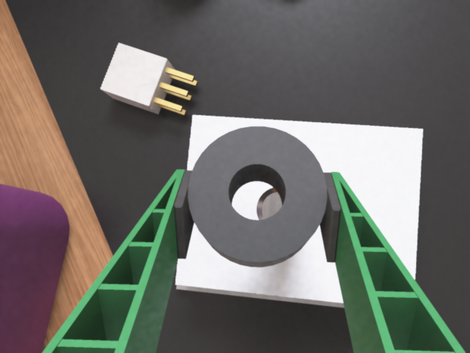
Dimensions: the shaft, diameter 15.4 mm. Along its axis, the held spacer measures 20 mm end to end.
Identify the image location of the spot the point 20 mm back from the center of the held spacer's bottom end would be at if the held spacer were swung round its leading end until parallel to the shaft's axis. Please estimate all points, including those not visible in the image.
(251, 201)
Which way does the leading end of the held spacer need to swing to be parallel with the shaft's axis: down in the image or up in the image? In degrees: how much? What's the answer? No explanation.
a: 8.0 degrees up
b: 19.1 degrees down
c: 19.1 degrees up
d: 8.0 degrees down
a
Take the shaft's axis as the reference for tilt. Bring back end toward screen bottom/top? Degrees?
Toward screen bottom, 8.0°
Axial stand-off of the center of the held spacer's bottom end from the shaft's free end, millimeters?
Hard to tell when looking along the axis: probably 2 to 19 mm. A look from the side would settle it.
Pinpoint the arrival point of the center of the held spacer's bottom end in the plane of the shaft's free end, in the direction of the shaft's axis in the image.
(258, 206)
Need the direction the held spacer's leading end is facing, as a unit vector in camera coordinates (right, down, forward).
[0.04, 0.25, 0.97]
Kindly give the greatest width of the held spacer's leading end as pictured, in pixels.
122 px
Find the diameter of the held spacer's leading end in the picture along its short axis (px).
119 px
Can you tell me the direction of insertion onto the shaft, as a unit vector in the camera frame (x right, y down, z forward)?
[0.13, 0.12, 0.99]
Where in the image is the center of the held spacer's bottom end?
(256, 205)
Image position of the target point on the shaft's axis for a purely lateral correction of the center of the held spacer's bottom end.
(278, 208)
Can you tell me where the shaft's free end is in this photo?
(278, 209)
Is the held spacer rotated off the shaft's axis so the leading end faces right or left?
left
